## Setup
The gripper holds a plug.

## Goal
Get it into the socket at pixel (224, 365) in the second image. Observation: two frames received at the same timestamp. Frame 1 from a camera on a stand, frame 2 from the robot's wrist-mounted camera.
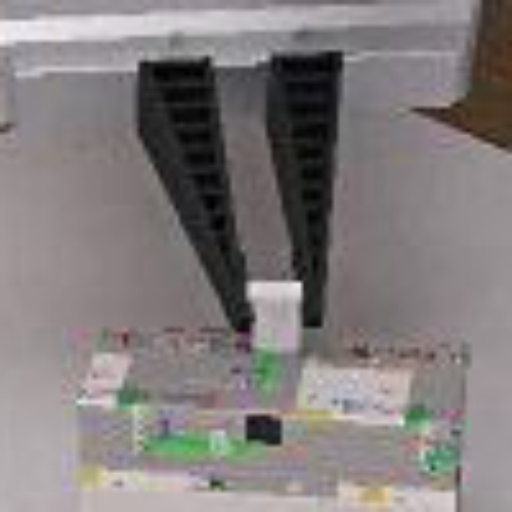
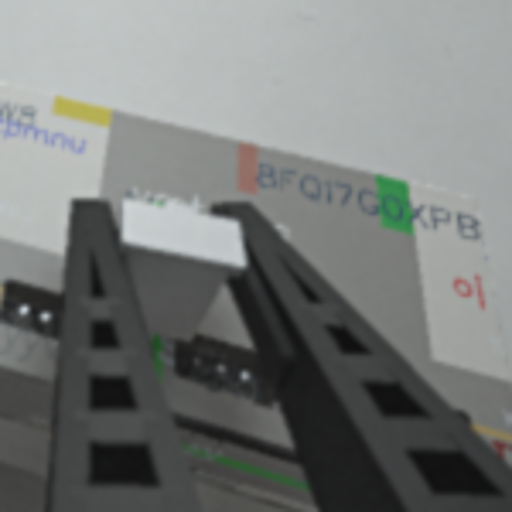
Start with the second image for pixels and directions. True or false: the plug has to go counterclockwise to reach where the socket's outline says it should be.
False.
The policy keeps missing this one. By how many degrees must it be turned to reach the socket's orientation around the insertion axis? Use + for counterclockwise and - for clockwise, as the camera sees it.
-5°
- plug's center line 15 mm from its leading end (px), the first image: [276, 298]
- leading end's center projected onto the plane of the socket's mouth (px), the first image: [277, 353]
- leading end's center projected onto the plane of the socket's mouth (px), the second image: [138, 318]
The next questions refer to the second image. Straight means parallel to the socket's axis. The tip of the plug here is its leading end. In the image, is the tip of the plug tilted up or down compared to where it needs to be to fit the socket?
down
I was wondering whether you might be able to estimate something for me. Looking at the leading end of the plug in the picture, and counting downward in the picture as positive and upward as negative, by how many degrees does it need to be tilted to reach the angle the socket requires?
-12°
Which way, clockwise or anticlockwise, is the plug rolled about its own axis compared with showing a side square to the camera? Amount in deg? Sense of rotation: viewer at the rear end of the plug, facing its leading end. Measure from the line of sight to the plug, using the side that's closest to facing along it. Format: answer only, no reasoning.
anticlockwise, 23°
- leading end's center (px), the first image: [277, 344]
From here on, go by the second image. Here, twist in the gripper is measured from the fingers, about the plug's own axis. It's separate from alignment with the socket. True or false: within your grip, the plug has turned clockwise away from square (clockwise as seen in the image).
True
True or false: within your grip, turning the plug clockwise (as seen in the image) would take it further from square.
True
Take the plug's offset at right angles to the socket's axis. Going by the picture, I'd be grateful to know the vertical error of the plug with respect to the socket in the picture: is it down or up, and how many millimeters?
Up, 5.8 mm
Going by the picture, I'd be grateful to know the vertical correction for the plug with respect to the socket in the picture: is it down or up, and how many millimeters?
Down, 5.8 mm
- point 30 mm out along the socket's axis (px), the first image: [234, 239]
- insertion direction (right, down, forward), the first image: [-0.01, 0.79, 0.61]
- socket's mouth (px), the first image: [235, 346]
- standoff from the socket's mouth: 2.7 mm
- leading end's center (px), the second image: [143, 312]
